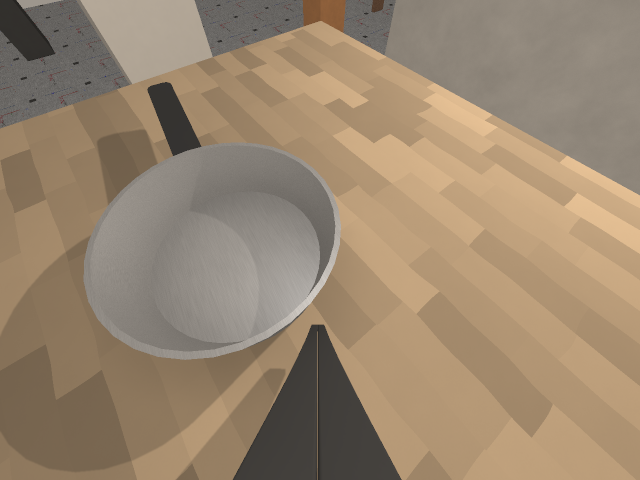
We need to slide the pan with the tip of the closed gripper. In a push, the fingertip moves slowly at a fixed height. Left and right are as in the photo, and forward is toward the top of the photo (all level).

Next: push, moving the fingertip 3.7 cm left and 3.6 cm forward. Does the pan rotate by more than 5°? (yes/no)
no
